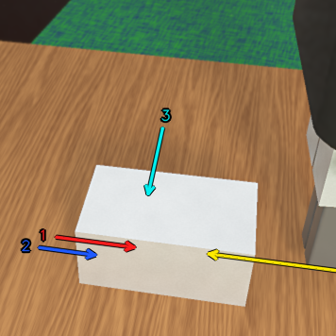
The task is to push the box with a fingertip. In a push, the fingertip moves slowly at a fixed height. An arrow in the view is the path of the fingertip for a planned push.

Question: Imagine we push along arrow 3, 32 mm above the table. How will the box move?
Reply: It slides, and turns counterclockwise by about 15° (seen from above).
